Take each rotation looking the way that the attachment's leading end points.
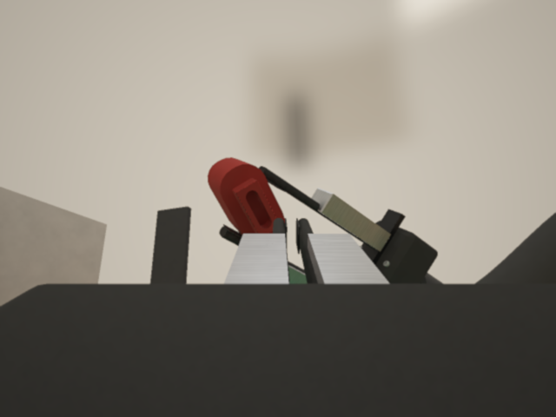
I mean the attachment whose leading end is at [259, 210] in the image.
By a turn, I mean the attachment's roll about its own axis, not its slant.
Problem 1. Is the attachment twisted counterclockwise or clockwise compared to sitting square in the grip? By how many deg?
counterclockwise, 29 degrees
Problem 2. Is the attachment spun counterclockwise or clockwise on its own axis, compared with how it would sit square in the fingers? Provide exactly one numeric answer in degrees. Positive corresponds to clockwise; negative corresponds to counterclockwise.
-29
